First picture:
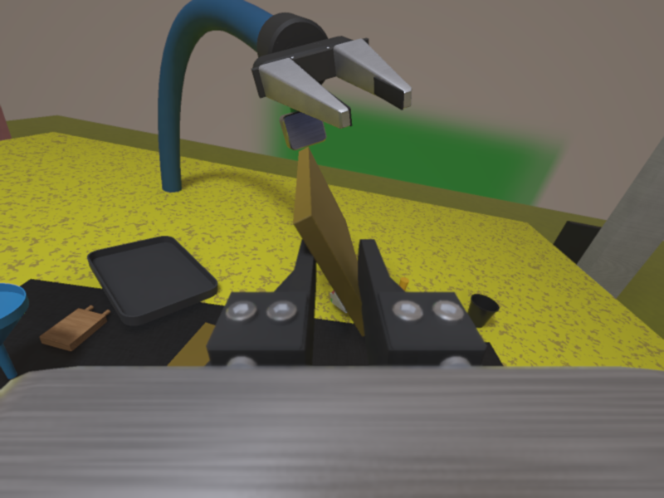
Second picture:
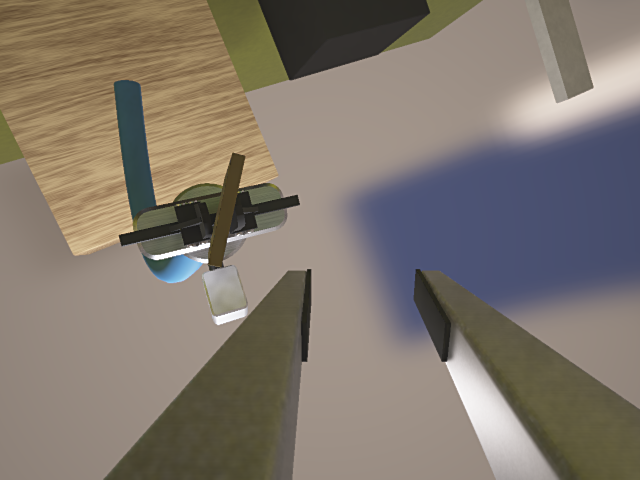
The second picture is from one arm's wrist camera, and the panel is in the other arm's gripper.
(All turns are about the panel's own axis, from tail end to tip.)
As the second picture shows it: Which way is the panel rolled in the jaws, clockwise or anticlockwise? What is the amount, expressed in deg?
Clockwise, 26.1°

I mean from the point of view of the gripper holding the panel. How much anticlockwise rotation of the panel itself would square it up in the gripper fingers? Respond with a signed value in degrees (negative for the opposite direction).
-26.1

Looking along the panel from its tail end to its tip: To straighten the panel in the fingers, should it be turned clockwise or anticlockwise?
Clockwise

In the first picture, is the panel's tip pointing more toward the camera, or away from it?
Away

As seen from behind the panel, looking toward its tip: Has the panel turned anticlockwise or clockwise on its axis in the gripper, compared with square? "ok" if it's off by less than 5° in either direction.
Anticlockwise
